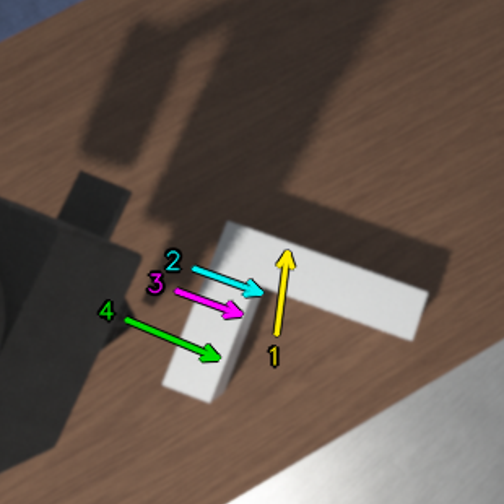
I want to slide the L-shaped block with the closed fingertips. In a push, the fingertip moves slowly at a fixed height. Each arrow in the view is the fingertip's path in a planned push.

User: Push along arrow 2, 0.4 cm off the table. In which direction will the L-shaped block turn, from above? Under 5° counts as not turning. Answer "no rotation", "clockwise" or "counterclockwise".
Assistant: no rotation
